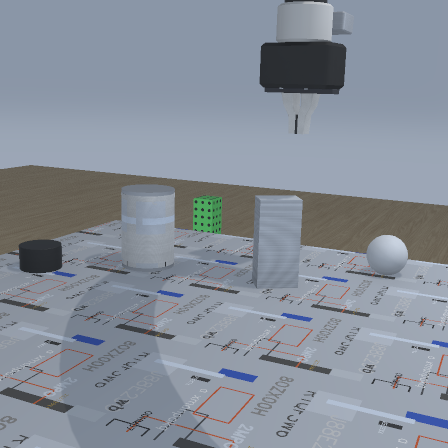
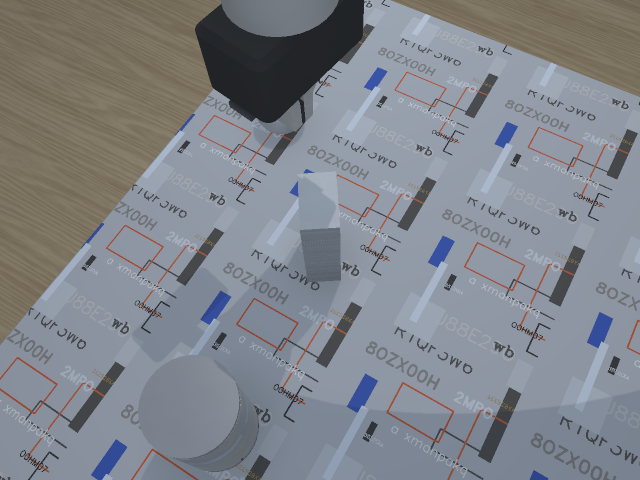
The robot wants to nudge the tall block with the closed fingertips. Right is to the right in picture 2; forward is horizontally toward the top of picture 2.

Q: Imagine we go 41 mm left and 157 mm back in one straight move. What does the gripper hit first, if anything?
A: Nothing
